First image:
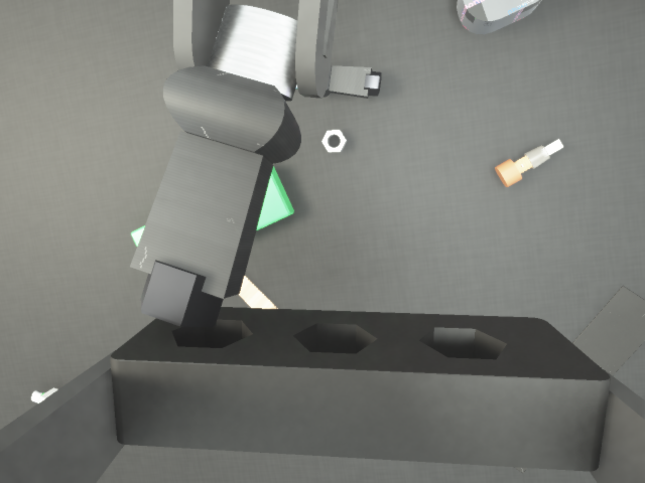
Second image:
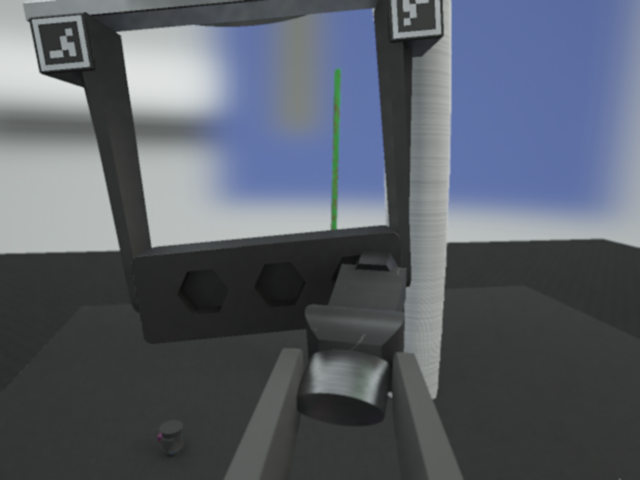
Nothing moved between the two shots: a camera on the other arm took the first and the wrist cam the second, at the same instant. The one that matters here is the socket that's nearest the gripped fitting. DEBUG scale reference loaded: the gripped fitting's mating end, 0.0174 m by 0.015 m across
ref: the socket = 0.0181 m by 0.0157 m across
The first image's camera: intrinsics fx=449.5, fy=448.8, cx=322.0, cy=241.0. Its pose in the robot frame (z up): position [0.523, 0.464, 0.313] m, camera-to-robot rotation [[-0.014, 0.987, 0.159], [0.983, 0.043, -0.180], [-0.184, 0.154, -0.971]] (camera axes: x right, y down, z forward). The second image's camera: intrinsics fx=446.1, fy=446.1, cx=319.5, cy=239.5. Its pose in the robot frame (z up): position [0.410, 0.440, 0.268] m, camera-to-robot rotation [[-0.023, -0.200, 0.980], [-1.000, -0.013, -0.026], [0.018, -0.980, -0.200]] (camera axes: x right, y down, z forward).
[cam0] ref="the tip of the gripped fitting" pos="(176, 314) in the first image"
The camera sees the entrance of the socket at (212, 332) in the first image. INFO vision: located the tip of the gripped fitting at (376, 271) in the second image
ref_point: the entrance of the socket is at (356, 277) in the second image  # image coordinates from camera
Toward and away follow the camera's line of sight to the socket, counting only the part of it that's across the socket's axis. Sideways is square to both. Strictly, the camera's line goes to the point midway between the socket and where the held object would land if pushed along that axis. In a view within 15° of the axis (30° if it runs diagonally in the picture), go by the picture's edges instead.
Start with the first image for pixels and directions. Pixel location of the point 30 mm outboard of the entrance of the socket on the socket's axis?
(206, 194)
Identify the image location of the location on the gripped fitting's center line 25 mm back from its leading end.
(212, 201)
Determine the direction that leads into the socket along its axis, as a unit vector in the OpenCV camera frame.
[-0.01, 0.98, 0.19]
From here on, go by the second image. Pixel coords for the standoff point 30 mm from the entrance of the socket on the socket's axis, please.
(367, 304)
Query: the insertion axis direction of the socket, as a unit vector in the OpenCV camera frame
[-0.02, -0.17, 0.98]
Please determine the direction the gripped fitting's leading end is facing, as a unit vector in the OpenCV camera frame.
[0.24, -0.38, 0.90]
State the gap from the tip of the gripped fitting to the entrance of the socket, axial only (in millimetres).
4.9 mm
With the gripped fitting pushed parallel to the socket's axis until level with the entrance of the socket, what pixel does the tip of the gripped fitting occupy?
(374, 267)
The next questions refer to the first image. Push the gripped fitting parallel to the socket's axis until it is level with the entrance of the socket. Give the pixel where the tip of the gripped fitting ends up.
(177, 336)
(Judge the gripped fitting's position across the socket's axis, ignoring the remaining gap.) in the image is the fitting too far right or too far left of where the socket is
too far left
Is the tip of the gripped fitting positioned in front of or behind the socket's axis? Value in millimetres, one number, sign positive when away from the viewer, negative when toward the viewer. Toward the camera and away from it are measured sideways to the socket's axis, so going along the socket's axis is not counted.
-0.3
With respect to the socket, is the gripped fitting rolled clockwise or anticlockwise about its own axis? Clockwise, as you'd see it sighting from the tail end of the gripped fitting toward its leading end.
Clockwise
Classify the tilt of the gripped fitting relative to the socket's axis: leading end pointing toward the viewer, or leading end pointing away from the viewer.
Toward
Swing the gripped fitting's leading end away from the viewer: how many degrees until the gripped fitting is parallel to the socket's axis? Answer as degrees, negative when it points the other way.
5
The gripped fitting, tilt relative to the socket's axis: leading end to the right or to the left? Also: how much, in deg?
Left, 19°
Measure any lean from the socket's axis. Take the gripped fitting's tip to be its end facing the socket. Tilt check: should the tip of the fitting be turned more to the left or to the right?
right
